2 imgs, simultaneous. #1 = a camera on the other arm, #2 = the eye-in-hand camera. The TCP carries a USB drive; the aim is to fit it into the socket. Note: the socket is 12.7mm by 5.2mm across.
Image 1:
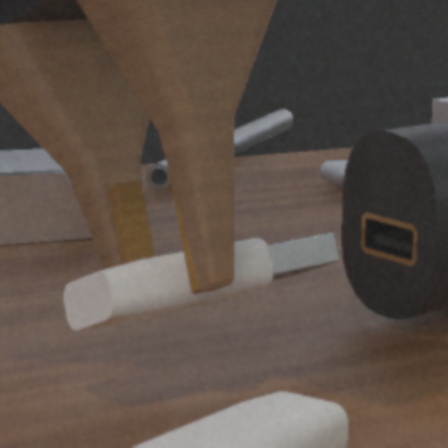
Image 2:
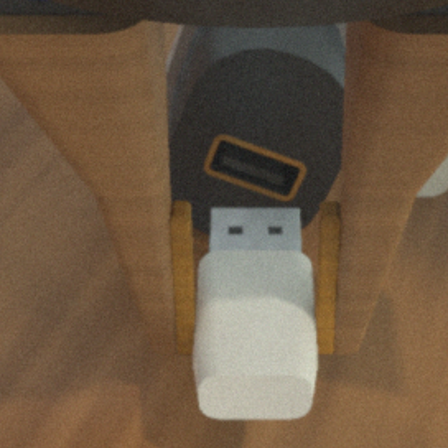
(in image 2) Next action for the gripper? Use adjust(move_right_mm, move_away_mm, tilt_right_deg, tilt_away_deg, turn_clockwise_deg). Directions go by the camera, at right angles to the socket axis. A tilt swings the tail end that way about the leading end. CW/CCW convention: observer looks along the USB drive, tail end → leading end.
adjust(0.0, 0.0, 0, 0, 22)
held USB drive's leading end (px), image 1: (315, 253)
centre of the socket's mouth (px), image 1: (388, 238)
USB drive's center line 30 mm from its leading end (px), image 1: (131, 291)
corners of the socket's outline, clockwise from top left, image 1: (365, 217), (413, 230), (412, 261), (364, 247)
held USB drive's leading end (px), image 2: (255, 221)
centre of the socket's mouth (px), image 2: (255, 168)
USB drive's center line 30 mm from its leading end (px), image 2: (255, 362)
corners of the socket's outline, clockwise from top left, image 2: (220, 138), (302, 168), (288, 197), (208, 168)
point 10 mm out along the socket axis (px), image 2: (255, 205)
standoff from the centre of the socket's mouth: 14.0 mm
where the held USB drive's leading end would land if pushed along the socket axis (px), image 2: (255, 168)
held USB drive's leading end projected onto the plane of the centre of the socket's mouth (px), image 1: (388, 238)
